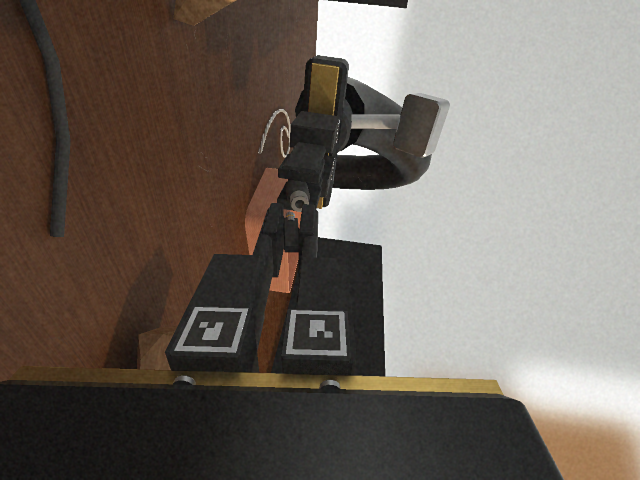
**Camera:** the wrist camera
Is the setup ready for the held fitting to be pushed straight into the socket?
Not yet. Move the held fitting 6.2 mm right and 1.9 mm away from the camera. Then push it straight in.
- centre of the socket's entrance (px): (299, 204)
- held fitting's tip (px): (290, 215)
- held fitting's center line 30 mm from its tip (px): (292, 248)
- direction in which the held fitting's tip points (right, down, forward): [-0.12, -0.56, 0.82]
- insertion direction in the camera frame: [-0.15, -0.57, 0.81]
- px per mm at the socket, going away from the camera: 1.6
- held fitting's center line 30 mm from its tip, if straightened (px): (294, 249)
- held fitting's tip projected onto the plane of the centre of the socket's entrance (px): (288, 202)
